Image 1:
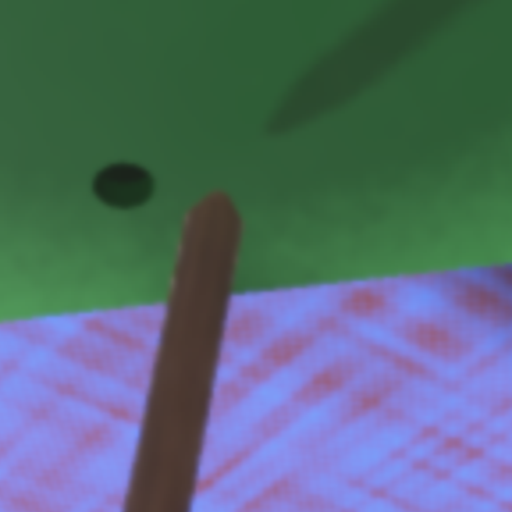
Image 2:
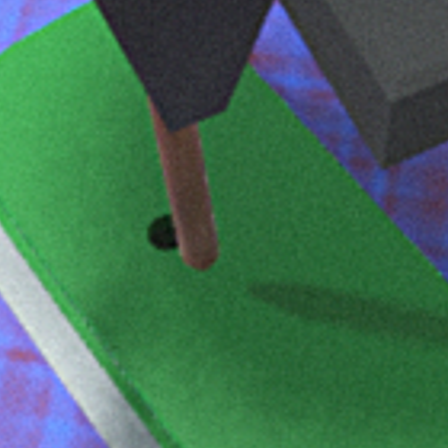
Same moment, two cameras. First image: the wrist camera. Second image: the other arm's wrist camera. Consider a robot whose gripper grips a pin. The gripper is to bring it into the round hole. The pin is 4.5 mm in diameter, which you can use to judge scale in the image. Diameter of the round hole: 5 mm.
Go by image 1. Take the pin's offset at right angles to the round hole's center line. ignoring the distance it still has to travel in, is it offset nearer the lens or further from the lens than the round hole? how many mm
nearer the lens, 1.5 mm
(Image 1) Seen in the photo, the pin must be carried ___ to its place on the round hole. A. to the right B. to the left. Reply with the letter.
B
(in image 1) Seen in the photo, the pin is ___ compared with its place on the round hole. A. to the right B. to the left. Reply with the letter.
A
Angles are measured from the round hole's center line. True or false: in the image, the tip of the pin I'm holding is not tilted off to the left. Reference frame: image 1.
True
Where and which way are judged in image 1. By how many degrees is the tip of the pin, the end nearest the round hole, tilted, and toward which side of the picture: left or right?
9.0° to the right
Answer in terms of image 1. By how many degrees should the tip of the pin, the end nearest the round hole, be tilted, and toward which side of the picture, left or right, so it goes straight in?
9.0° to the left
